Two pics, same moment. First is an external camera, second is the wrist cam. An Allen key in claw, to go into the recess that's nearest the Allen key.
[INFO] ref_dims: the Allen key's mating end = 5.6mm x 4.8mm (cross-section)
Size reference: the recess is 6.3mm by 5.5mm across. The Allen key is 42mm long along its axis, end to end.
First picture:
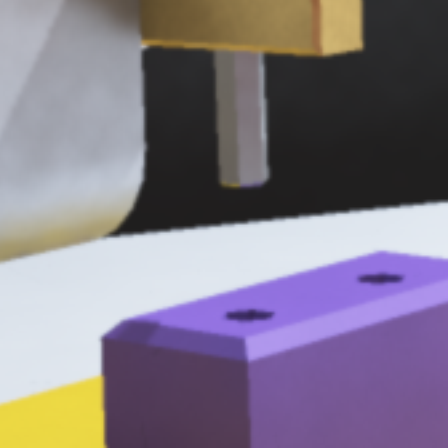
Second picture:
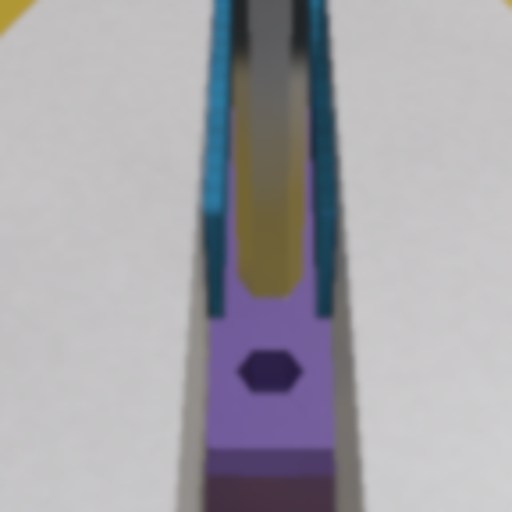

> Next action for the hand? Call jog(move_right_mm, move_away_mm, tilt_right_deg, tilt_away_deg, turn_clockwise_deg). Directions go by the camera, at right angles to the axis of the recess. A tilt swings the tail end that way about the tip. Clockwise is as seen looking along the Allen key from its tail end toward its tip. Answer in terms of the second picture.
jog(0.0, 0.0, 0, 1, 0)
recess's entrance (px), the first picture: (248,315)
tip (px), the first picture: (244,183)
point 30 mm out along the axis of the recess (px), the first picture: (239,44)
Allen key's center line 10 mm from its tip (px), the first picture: (240,92)
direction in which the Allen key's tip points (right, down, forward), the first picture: [0.04, 1.00, 0.08]
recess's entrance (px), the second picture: (270,371)
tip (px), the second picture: (270,279)
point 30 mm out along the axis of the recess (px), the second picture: (270,162)
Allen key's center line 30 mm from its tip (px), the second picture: (270,28)
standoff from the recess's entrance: 14.7 mm
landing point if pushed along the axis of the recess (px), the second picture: (270,371)
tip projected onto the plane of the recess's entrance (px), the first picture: (248,315)
